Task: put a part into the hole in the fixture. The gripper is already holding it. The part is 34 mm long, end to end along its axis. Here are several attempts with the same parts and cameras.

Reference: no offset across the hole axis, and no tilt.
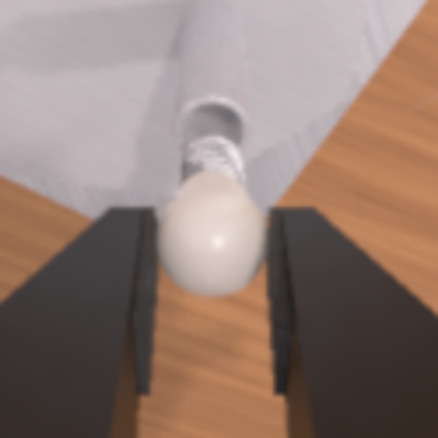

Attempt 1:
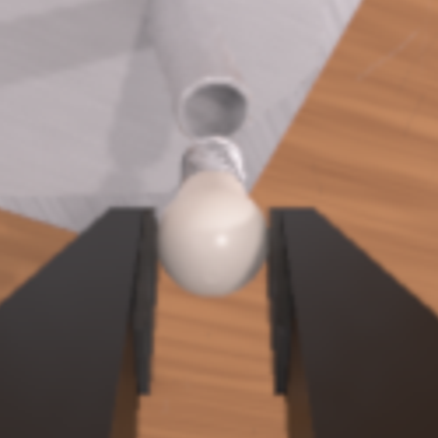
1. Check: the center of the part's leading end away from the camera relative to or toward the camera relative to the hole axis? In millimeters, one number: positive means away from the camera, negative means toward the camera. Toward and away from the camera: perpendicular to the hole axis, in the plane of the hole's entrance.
5
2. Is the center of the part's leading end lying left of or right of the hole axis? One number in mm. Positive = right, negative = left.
-4

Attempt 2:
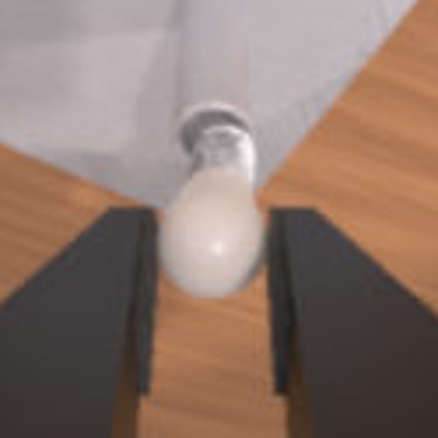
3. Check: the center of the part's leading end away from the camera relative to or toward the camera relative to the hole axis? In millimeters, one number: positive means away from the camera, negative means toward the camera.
1
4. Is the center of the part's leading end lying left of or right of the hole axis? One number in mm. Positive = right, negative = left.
2
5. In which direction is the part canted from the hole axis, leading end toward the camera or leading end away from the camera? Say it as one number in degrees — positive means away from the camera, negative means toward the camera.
0

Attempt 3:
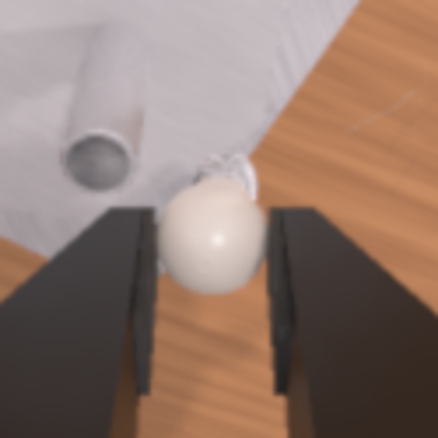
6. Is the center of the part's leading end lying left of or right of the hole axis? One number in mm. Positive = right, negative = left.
25
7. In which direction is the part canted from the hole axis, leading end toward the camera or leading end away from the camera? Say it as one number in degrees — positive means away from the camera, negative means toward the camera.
9
